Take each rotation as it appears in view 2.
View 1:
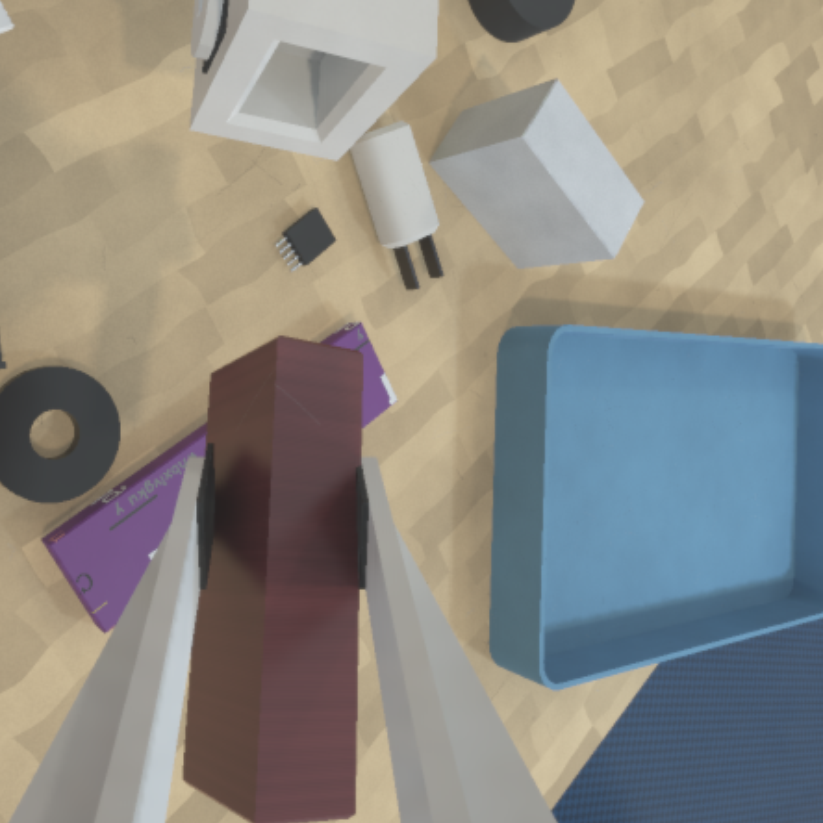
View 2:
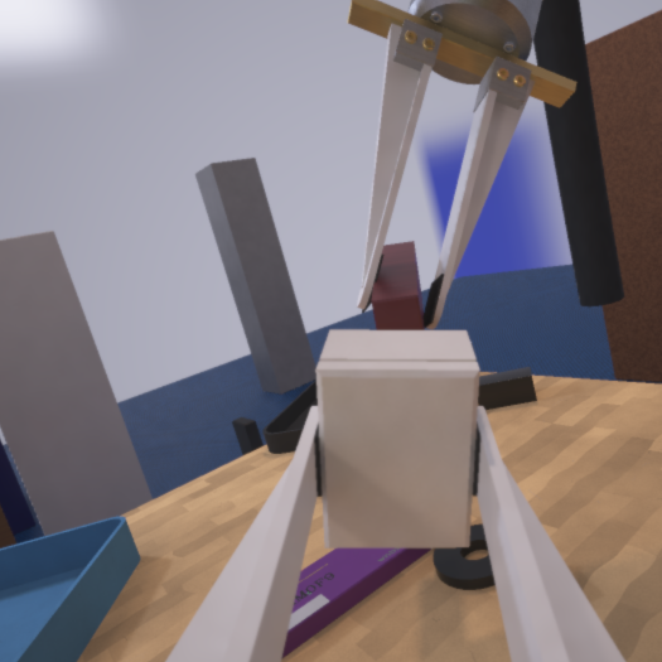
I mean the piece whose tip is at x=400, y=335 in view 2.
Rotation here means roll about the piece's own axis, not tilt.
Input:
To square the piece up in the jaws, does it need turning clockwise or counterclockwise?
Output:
Clockwise
